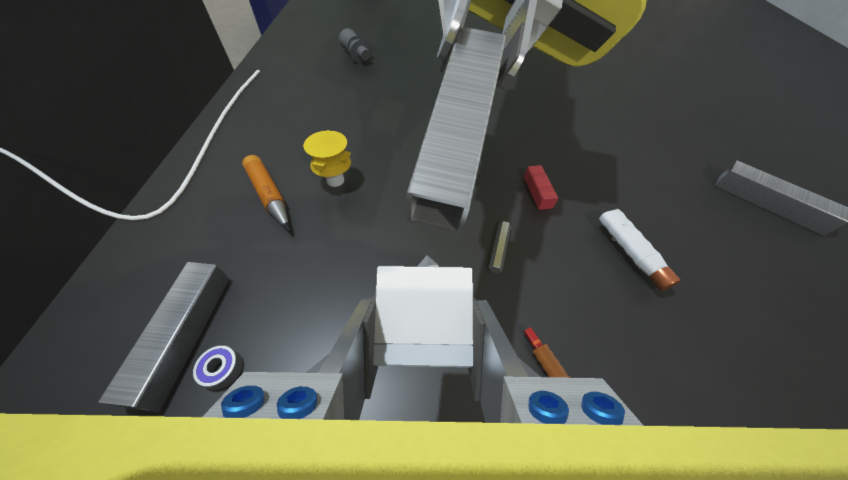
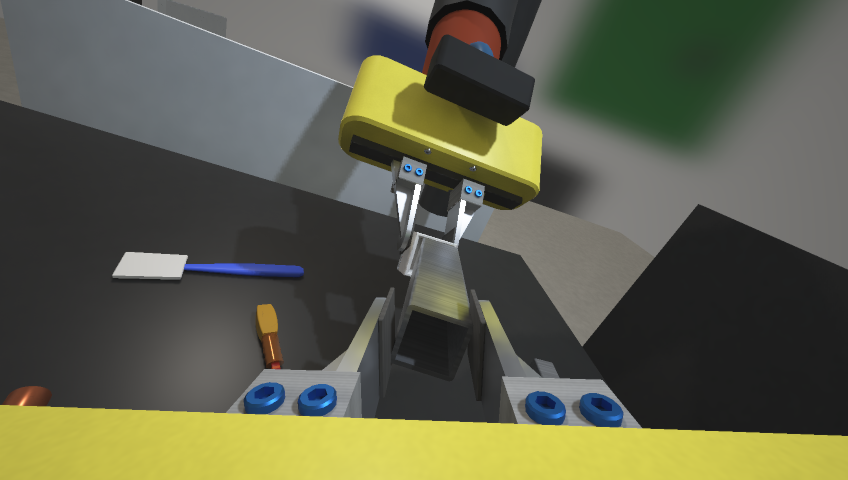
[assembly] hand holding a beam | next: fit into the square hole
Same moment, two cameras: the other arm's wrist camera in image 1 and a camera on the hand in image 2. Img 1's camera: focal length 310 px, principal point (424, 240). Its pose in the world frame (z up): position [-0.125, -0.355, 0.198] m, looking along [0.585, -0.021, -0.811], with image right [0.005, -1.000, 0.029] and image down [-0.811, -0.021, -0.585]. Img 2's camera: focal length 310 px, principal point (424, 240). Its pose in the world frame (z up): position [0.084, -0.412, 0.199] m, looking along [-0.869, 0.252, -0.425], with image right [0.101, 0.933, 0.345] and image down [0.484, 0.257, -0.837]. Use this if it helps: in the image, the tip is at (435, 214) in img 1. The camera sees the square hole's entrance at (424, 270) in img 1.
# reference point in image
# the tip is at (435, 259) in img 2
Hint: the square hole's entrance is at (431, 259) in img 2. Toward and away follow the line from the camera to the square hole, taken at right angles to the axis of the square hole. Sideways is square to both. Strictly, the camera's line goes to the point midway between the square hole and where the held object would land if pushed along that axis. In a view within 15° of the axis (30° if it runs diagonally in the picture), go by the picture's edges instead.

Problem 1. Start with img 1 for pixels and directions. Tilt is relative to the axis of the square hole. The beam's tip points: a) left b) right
a

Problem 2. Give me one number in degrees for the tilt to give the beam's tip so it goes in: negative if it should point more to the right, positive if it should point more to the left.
-13°

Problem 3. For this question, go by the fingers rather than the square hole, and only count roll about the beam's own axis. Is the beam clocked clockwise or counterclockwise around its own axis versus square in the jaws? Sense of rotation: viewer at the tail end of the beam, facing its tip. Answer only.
Clockwise

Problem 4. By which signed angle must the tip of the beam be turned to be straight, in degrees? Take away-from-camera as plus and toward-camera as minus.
+15°

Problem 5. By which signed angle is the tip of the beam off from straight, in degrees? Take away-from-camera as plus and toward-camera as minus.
-15°

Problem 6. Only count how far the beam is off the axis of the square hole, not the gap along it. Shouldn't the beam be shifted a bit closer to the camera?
No

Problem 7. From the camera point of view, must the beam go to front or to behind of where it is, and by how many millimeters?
To behind, 2 mm

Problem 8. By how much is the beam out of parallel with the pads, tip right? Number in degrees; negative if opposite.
-1
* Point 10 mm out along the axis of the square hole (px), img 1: (425, 240)
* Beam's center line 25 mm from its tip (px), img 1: (451, 156)
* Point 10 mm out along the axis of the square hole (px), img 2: (435, 261)
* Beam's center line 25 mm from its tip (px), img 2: (434, 274)
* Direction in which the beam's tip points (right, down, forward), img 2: [0.05, -0.24, 0.97]
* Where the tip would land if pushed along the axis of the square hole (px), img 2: (426, 255)
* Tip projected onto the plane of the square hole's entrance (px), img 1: (435, 270)
